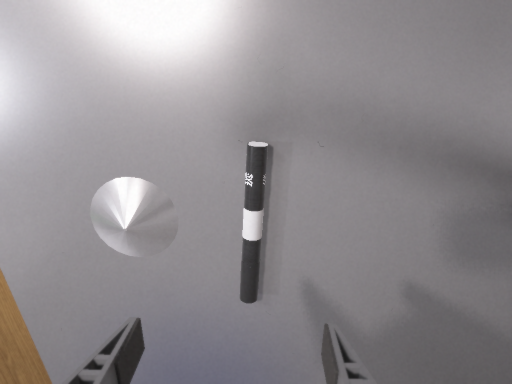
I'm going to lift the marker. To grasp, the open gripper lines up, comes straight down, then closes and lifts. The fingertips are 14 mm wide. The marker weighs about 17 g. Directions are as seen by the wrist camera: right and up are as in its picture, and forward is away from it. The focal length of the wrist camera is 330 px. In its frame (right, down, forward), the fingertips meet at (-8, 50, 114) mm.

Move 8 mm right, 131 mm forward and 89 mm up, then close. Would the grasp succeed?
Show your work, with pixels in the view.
Open fingertips: (213, 137) and (296, 139)
Their height above the table: 6 mm
Way in: clear.
The fingers overlap it by 10 mm from their tips.
Width at the pads: 15 mm
Once gripped, the pads press on it head-on.
Weight: about 17 g
Center of mass: (252, 228), 70 mm horizontally from the middle of where it's gripped
The pads can hold that.
Answer: Yes.

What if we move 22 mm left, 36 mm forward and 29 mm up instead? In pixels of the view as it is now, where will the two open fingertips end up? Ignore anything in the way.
(122, 235) and (258, 238)

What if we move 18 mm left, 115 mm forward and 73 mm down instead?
(173, 366) and (262, 369)
